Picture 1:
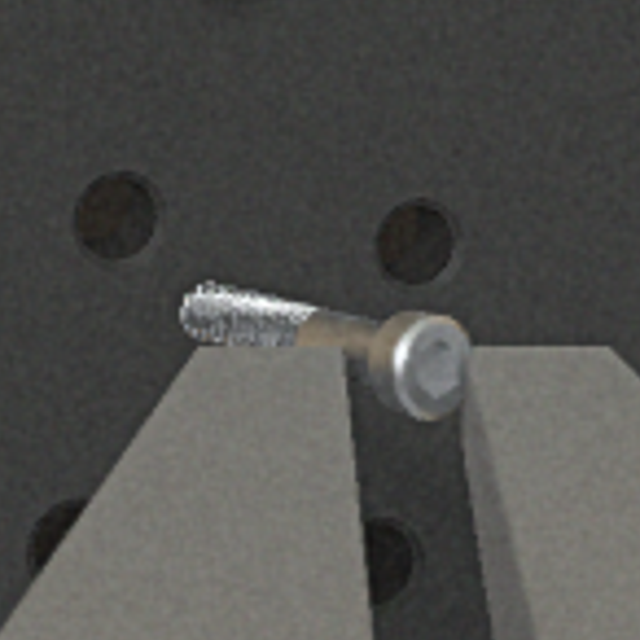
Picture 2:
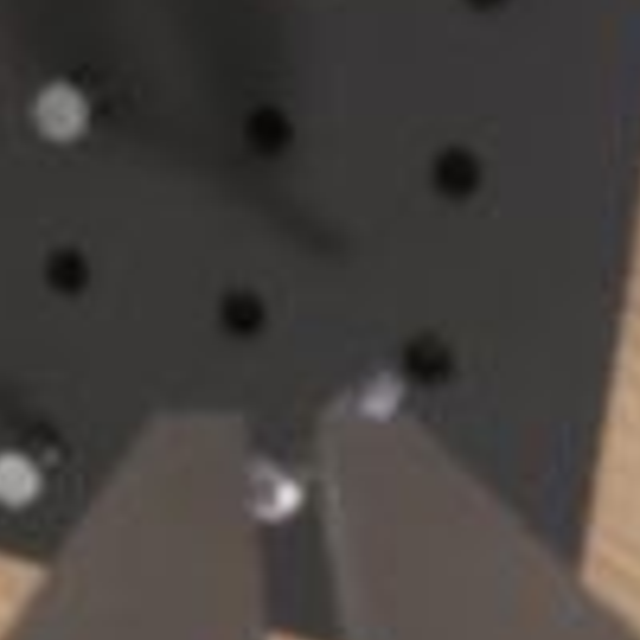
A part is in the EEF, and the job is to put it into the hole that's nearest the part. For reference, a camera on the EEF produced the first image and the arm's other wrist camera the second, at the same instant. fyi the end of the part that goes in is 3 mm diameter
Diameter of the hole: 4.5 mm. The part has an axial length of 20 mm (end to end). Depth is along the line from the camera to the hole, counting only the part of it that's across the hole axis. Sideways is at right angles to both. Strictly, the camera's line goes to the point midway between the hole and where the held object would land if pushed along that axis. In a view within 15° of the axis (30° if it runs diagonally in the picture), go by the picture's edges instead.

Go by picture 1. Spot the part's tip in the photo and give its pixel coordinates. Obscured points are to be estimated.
(204, 311)
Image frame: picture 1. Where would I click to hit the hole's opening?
(120, 221)
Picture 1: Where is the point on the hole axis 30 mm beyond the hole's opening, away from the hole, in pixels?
(275, 352)
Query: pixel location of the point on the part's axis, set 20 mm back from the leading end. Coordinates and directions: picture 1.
(432, 367)
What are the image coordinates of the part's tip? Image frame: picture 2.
(385, 385)
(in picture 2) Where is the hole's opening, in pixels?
(425, 360)
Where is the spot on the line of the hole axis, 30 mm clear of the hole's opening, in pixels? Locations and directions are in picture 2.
(361, 497)
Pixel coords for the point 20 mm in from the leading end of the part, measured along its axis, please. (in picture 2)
(266, 486)
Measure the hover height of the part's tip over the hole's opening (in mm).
13 mm
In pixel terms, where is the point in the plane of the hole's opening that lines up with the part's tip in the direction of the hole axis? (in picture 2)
(410, 335)
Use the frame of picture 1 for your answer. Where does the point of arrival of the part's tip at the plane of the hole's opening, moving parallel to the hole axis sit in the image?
(143, 259)
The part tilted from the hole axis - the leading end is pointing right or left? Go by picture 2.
right
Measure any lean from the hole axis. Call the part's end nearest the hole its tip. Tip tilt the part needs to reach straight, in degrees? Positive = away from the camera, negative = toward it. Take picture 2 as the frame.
+10.7°
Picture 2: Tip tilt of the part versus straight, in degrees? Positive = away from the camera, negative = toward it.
-10.7°
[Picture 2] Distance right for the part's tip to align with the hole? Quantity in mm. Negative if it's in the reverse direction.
2
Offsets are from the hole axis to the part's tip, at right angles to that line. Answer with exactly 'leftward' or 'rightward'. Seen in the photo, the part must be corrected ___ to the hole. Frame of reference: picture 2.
rightward
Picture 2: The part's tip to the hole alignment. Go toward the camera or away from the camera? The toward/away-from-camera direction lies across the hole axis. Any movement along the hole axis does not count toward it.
away
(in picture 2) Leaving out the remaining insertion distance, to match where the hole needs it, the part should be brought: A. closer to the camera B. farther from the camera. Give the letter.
B
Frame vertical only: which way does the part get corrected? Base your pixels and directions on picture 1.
Toward the top
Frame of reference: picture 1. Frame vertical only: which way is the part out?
Toward the bottom
